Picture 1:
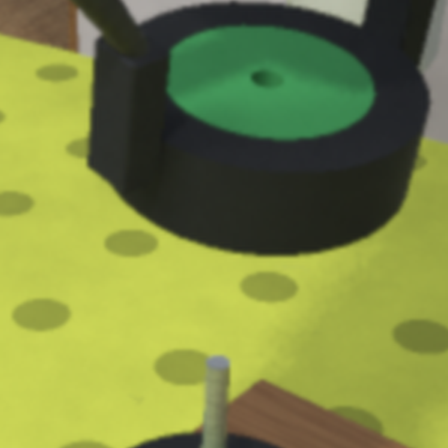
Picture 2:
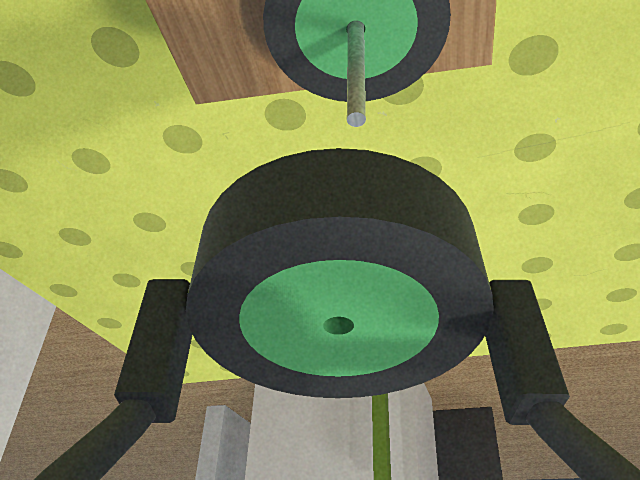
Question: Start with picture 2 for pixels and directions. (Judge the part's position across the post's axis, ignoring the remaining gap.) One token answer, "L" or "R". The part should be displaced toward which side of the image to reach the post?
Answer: R

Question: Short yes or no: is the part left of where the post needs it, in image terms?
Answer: Yes

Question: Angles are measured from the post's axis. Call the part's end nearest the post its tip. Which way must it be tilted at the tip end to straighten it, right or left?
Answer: right

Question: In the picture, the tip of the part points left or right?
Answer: left

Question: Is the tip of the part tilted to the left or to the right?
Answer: The tip is tilted to the left.

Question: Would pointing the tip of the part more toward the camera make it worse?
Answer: No

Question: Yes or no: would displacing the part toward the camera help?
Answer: No
